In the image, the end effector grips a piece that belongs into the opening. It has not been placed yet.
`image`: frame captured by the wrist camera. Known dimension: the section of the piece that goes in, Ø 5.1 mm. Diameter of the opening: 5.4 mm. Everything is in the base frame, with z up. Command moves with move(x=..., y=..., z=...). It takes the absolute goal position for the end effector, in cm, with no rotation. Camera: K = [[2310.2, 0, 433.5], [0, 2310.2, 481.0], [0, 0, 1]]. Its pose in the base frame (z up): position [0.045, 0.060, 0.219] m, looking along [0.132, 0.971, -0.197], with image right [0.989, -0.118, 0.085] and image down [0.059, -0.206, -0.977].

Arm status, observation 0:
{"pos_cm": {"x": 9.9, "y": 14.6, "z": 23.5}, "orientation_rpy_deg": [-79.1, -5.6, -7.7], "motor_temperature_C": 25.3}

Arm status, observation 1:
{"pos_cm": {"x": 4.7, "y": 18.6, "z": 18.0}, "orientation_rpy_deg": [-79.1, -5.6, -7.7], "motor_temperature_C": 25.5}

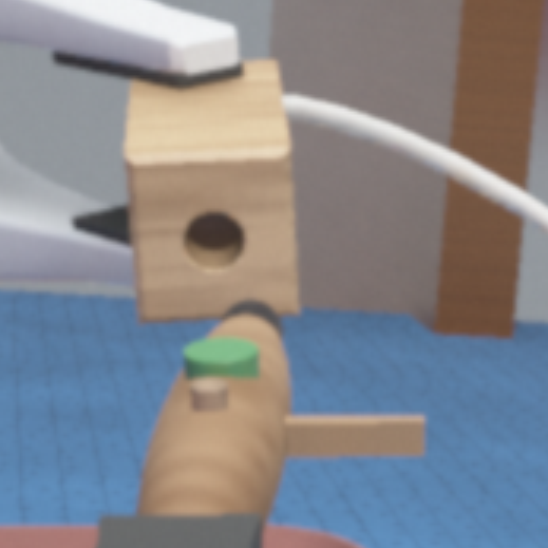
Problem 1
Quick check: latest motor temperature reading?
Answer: 25.5 C
